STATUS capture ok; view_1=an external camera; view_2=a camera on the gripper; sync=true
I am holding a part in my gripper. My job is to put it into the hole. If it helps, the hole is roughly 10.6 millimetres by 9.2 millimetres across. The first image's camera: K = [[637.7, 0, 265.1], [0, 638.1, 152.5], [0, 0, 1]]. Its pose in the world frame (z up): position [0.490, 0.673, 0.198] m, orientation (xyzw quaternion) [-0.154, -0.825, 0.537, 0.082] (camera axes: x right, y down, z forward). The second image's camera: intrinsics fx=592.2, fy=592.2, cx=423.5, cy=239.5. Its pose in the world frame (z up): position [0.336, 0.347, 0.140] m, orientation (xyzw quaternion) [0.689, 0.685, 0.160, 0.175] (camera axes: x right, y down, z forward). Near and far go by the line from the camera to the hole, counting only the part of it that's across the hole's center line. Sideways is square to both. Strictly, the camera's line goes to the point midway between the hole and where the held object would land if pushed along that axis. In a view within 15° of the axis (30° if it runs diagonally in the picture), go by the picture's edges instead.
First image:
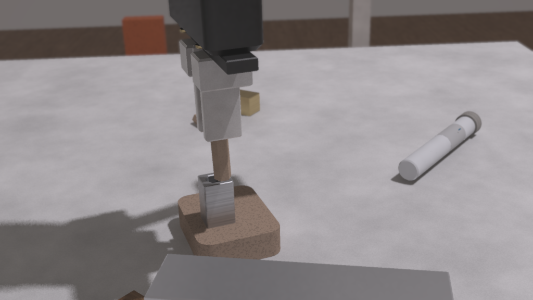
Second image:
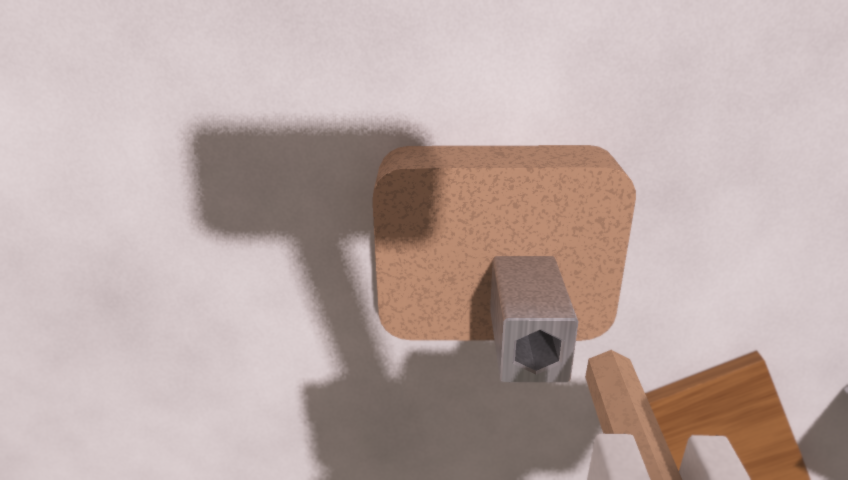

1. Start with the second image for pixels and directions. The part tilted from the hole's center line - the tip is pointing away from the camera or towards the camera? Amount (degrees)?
Towards, 2 degrees
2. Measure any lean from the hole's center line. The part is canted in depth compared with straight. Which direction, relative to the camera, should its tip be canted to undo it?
Away from the camera
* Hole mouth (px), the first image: (215, 178)
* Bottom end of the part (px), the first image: (222, 178)
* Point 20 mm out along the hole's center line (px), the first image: (212, 144)
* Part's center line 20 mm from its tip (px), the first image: (219, 143)
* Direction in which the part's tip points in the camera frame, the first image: [0.06, 0.91, 0.42]
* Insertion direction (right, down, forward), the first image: [0.03, 0.91, 0.41]
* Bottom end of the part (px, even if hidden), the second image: (606, 365)
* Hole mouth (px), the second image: (538, 352)
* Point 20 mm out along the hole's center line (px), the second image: (555, 423)
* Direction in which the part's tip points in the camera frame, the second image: [0.02, -0.49, 0.87]
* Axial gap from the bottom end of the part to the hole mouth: 5.5 mm
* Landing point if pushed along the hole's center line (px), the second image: (599, 348)
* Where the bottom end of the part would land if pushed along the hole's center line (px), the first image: (223, 187)
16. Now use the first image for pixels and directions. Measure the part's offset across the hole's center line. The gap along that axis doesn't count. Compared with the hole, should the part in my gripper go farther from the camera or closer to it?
It should go farther from the camera.
